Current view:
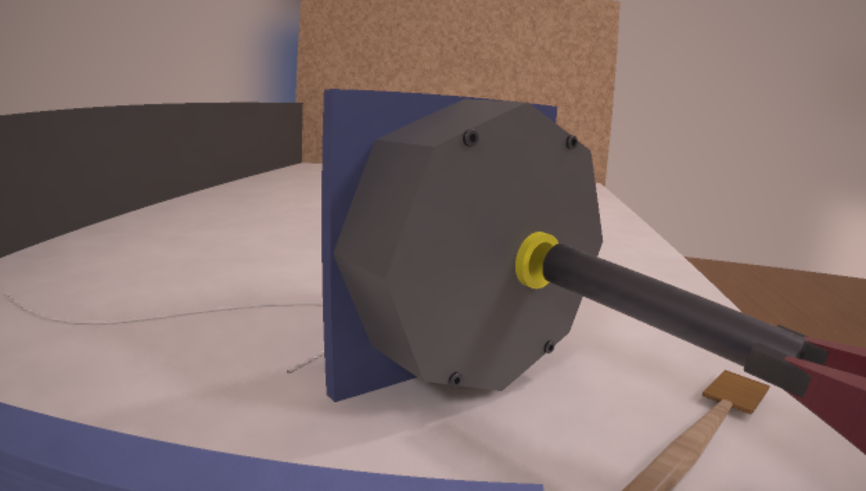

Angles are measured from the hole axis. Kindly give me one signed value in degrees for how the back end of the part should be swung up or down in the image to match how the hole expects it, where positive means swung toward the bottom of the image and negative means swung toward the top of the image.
-3°
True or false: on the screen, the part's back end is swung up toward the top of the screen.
False
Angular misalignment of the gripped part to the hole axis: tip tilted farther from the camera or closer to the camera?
Closer
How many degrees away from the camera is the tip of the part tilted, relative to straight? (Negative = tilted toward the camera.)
-3°
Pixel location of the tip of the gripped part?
(555,262)
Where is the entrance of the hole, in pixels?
(542,261)
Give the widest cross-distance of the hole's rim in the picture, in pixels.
40 px
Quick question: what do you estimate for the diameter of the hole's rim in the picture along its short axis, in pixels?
25 px
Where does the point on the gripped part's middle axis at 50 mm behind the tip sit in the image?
(650,300)
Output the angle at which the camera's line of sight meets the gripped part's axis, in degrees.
56°
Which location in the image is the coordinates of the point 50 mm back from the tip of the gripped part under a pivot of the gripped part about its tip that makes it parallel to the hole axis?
(649,294)
